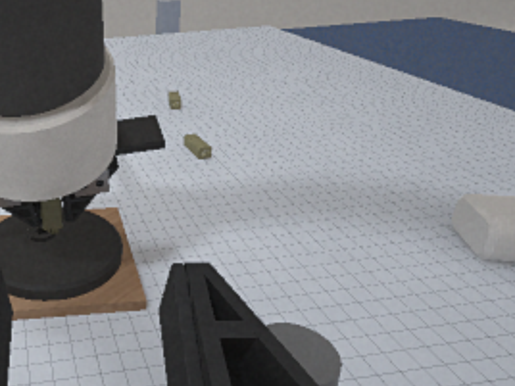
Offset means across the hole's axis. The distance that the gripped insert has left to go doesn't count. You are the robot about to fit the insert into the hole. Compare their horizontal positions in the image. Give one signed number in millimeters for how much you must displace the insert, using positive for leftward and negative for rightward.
+6.8 mm
